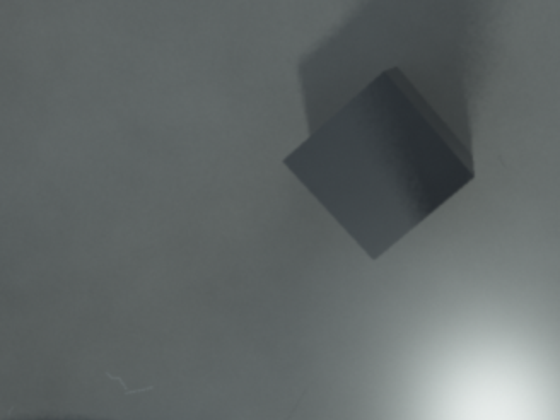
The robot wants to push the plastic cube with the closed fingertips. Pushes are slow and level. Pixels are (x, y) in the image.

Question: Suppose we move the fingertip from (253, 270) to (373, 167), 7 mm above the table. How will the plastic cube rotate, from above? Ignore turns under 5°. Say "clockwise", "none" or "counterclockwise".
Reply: none
